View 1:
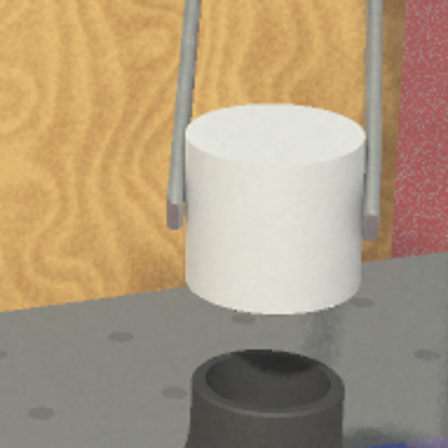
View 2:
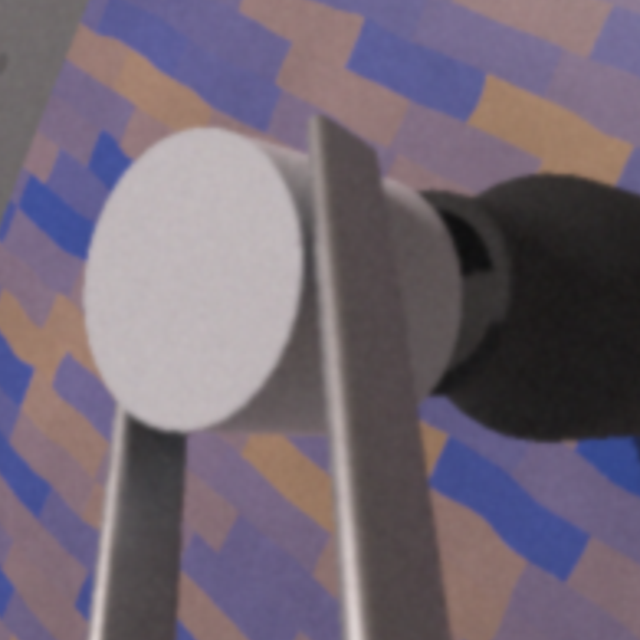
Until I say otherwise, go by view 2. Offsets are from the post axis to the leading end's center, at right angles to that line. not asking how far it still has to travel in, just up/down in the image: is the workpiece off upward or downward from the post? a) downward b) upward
a
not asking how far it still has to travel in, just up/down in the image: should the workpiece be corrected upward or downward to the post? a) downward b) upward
b
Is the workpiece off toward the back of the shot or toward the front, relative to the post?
Toward the front
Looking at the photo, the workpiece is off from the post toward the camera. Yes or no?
Yes
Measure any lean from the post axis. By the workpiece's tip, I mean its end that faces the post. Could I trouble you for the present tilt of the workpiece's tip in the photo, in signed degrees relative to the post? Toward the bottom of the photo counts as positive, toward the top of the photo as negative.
+2°
